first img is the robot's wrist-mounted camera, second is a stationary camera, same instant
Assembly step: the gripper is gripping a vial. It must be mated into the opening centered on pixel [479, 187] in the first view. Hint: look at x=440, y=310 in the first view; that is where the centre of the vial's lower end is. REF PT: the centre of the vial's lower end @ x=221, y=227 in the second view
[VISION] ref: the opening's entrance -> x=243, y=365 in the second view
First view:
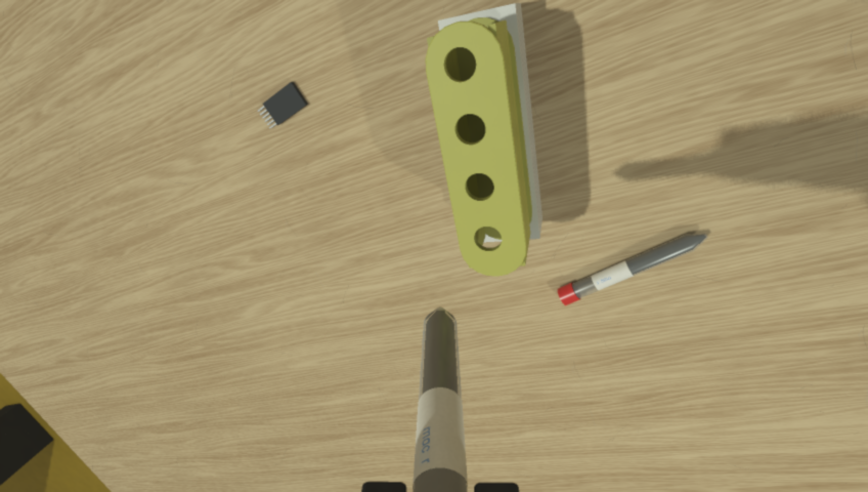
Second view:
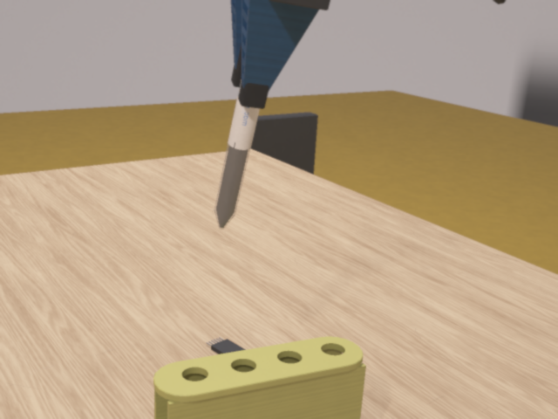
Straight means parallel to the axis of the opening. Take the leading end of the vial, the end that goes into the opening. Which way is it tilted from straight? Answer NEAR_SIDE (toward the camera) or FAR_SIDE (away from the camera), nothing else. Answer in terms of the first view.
FAR_SIDE
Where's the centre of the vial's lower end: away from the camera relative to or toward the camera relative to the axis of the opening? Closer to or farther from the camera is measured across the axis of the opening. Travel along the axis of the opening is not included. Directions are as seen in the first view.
Away
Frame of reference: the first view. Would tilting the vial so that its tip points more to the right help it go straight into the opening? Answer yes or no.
yes
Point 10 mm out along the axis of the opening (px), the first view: x=475, y=195
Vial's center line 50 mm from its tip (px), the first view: x=440, y=419
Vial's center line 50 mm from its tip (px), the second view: x=241, y=135
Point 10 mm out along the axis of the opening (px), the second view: x=244, y=348
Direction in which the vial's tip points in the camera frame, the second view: [-0.22, 0.83, 0.51]
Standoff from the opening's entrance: 77.5 mm
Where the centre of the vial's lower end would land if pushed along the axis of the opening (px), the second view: x=217, y=367
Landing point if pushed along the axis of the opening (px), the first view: x=479, y=215
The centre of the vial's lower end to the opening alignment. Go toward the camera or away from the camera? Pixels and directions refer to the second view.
Away
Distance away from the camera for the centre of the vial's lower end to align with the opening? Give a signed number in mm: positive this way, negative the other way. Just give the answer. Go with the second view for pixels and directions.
2.9
